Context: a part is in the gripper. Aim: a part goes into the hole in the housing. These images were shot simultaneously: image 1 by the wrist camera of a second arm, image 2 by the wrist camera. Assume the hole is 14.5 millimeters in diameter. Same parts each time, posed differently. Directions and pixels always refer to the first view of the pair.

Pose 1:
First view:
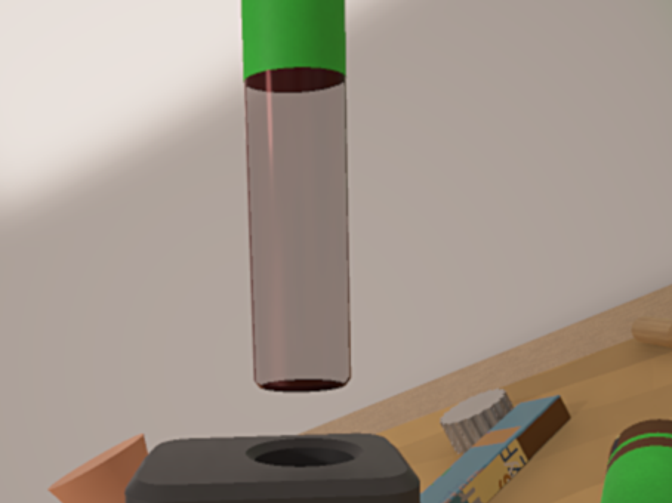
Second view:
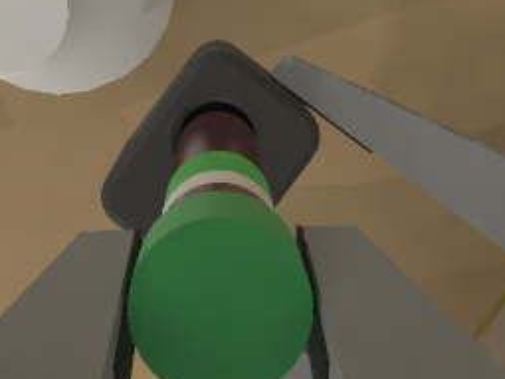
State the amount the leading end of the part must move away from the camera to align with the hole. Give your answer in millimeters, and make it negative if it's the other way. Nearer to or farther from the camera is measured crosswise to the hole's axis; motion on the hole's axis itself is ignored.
0.0
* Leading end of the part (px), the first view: (302, 385)
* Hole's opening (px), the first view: (304, 451)

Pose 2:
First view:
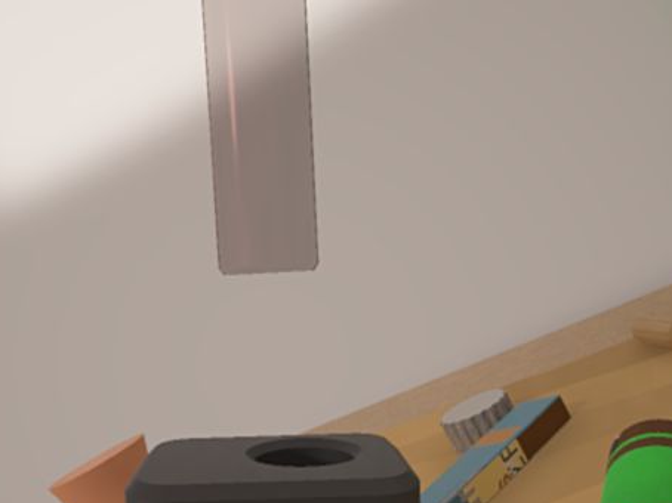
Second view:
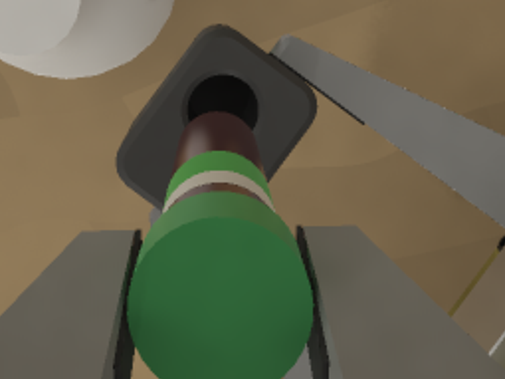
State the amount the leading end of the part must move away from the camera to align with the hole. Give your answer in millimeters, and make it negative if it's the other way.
+1.1
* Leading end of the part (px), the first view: (269, 273)
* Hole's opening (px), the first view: (304, 451)

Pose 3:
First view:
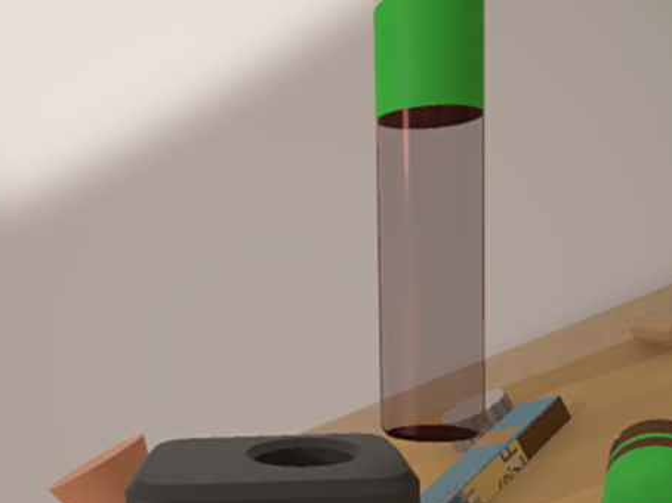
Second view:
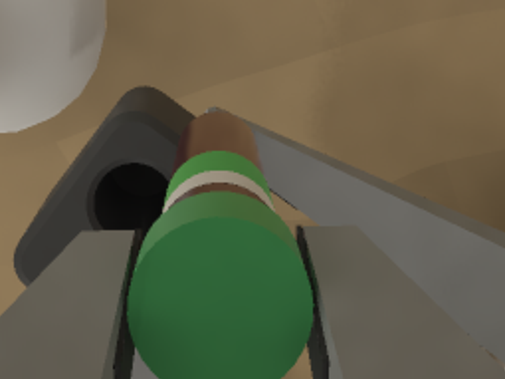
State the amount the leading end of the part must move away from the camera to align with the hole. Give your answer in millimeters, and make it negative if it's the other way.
+3.4
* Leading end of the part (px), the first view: (432, 433)
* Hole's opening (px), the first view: (304, 451)

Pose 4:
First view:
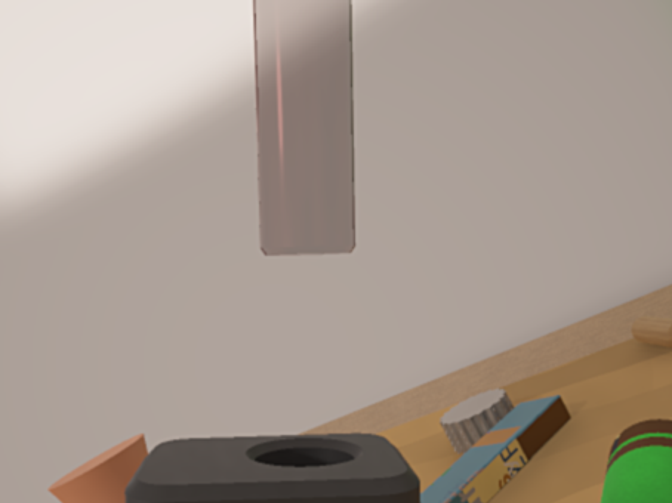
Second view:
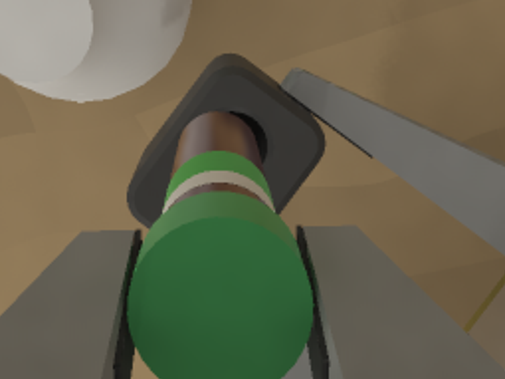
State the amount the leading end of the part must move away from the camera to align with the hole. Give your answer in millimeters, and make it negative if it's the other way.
-5.1
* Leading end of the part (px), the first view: (307, 254)
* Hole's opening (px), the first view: (304, 451)

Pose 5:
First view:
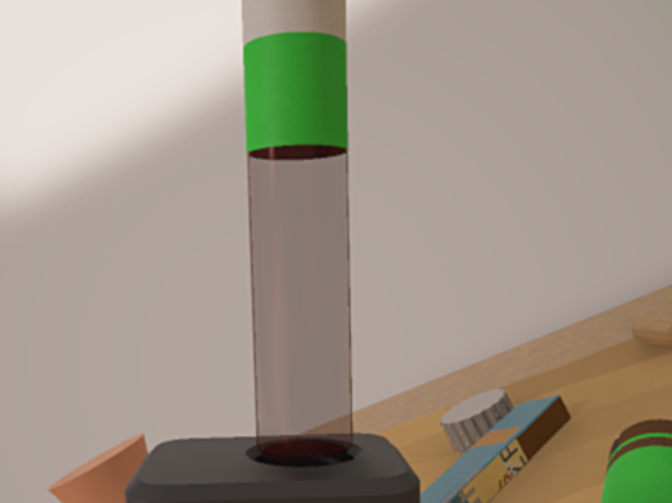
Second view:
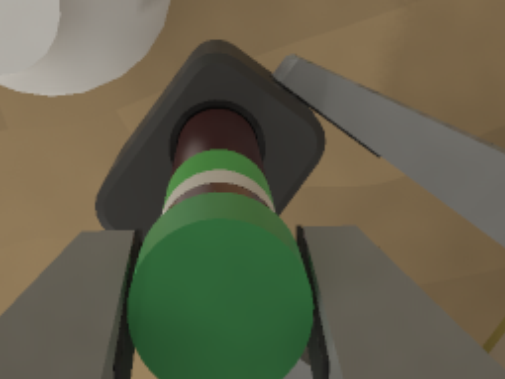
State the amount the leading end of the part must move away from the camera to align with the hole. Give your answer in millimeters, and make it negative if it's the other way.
0.0
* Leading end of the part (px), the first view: (304, 450)
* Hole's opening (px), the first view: (304, 451)

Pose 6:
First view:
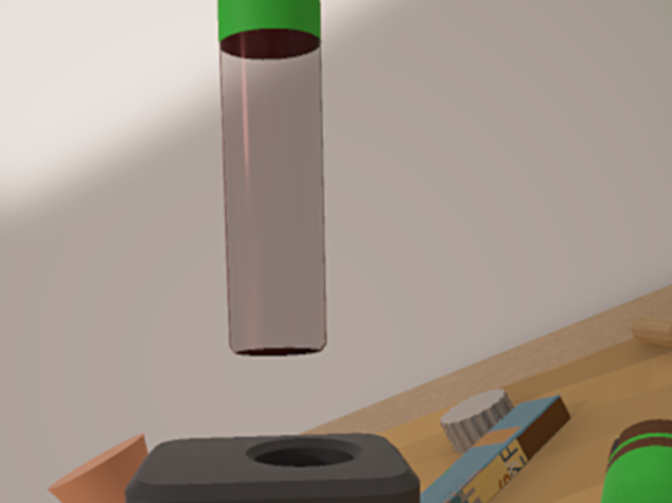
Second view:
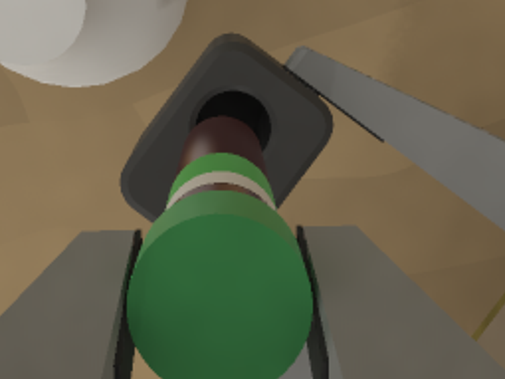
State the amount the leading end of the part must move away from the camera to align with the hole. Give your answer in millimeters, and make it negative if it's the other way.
-0.2
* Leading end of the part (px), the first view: (278, 351)
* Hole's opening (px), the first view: (304, 451)
